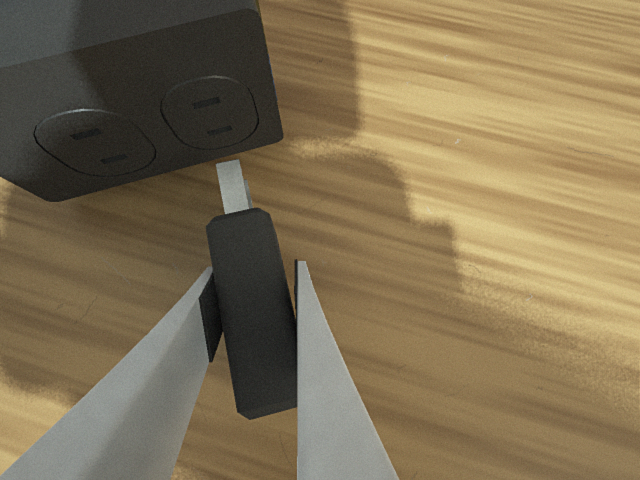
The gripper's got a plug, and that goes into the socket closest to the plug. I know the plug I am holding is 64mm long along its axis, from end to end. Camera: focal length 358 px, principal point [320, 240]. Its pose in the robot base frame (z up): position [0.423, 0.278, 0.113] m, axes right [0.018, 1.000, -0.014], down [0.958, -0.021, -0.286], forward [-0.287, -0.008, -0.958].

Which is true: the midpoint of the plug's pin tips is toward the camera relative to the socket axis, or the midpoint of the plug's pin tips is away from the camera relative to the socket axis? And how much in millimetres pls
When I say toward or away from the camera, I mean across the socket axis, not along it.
7 mm away
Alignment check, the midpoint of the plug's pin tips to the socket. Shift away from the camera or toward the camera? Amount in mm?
7 mm toward
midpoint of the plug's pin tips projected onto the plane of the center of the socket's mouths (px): [221, 131]
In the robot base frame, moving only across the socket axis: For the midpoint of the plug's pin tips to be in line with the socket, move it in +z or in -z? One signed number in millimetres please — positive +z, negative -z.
7
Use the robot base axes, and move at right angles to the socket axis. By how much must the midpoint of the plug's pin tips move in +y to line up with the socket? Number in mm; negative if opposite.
-1
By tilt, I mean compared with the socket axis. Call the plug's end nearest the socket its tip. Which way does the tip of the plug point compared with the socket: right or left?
Right
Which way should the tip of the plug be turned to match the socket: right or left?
Left
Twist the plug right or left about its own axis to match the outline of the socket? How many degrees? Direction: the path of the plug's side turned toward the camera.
1.8° left
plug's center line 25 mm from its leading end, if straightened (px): [253, 252]
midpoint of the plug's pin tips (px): [232, 172]
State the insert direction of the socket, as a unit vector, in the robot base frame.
[-0.96, -0.27, 0.00]
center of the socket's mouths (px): [213, 117]
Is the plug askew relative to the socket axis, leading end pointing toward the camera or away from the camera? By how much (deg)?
1.5° toward
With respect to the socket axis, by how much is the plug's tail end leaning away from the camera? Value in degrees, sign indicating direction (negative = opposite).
1.5
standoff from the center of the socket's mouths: 14 mm
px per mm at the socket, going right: 3.6
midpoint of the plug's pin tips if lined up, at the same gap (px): [224, 161]
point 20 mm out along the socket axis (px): [229, 179]
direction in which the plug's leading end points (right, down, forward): [-0.24, -0.93, 0.26]
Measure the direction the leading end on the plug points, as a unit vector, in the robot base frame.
[-0.97, -0.22, 0.02]
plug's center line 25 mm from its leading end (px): [248, 253]
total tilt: 3.1°
